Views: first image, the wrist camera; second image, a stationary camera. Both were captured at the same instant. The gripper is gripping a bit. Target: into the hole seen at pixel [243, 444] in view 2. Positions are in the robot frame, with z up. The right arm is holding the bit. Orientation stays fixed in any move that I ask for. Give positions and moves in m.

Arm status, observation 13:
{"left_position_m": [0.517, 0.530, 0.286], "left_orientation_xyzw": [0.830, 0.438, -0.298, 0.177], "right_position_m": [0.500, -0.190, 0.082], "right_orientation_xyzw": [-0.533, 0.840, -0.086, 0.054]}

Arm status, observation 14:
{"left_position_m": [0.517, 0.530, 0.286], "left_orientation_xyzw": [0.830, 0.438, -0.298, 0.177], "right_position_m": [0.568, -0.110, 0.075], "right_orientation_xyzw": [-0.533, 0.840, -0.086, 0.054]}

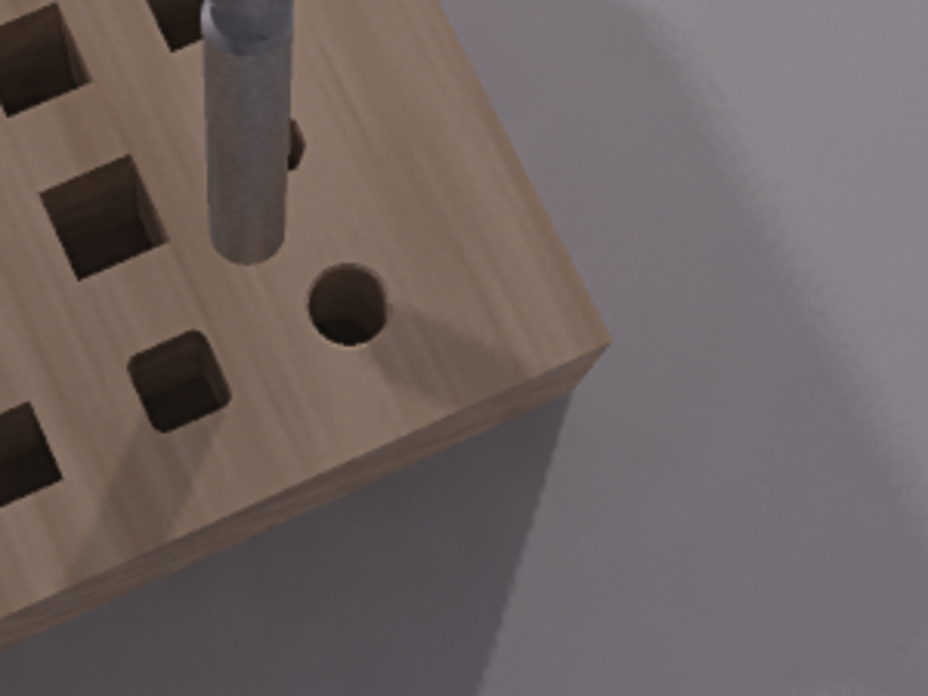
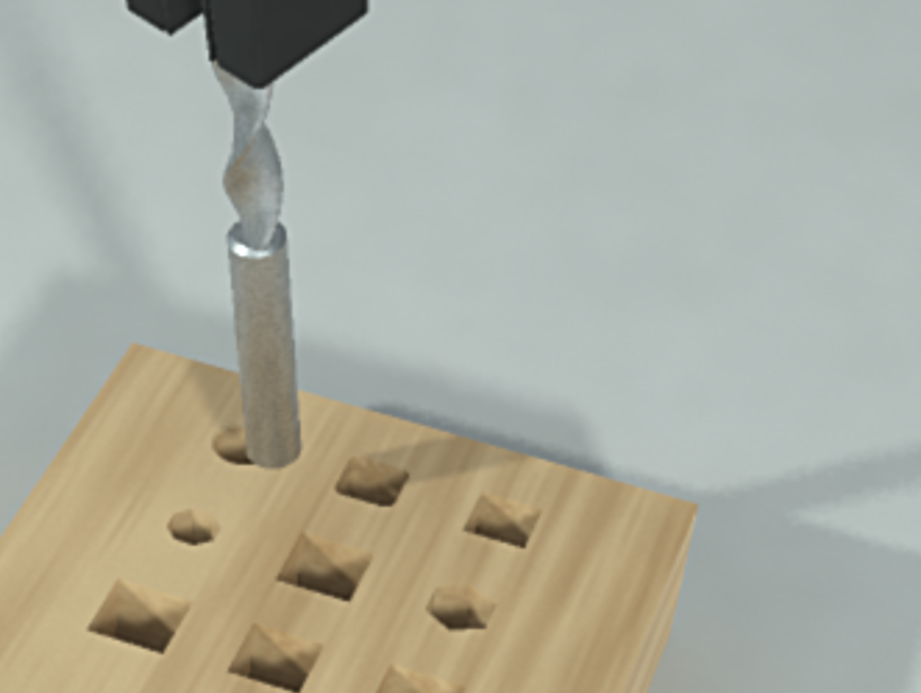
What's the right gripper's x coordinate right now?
0.568 m
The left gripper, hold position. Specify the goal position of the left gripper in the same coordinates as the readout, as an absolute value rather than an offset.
[0.517, 0.530, 0.286]
